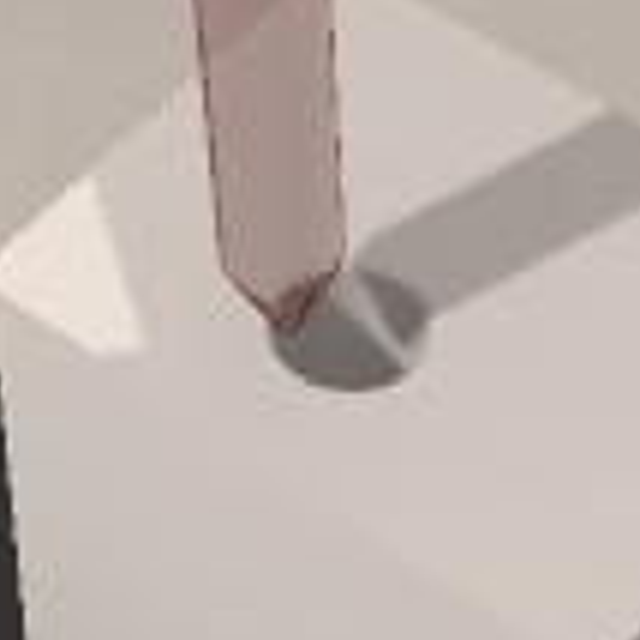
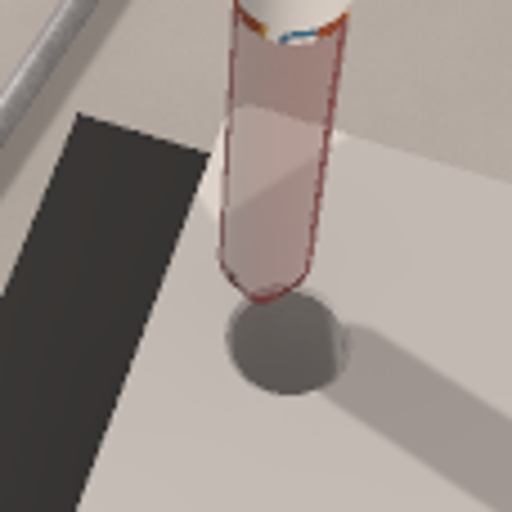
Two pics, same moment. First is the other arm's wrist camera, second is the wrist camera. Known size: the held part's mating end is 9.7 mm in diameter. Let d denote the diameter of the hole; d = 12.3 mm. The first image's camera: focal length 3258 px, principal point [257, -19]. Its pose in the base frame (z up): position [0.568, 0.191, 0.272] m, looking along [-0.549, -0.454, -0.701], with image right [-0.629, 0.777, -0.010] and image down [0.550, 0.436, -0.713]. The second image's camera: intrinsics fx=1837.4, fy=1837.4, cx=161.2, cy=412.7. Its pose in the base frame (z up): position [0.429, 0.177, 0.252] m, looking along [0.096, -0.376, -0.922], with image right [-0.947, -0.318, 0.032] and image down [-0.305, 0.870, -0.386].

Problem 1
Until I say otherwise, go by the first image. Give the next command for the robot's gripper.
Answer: Tilt the held part's upper end 3° to the right, pivoting on its tip. Move the held part 5.0 mm to the right and 1.4 mm further from the camera. Then guide it straight in.
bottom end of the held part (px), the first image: [287, 321]
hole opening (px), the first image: [351, 323]
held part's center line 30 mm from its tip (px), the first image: [266, 55]
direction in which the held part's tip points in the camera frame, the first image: [0.06, 0.70, 0.71]
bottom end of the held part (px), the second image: [261, 296]
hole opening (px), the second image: [288, 340]
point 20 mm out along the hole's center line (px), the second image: [308, 252]
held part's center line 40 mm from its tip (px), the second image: [284, 76]
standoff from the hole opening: 1.8 mm
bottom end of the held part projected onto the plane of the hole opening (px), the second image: [260, 303]
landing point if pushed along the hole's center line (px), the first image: [287, 336]
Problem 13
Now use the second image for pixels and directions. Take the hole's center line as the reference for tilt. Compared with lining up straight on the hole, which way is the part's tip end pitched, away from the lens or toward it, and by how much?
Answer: Toward the lens, 2°
